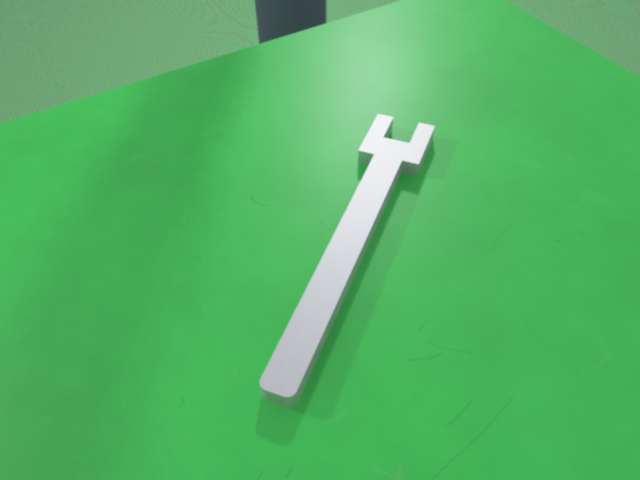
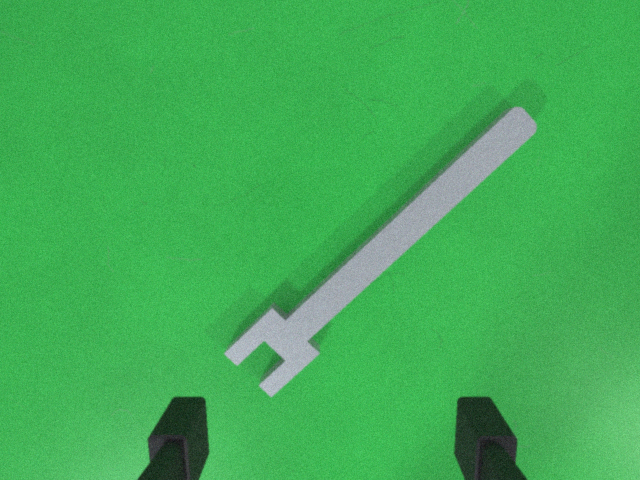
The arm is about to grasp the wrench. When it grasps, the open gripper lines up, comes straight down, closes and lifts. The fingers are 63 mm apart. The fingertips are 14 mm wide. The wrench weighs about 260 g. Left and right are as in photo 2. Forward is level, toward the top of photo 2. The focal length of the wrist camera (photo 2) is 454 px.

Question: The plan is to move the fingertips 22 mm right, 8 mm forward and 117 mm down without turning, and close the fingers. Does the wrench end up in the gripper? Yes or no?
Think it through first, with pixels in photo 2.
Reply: Open fingertips: [310, 272] and [436, 271]
Their height above the table: 12 mm
Way in: clear.
Between the pads: nothing. They close 2 mm short of it.
Answer: No

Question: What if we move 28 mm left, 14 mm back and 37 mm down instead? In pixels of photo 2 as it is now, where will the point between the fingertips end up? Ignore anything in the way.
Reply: [247, 394]

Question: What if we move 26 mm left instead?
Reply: [231, 424]

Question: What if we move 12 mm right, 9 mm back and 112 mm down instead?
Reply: [353, 305]

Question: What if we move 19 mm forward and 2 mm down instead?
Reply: [331, 354]

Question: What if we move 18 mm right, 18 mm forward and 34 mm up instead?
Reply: [439, 453]
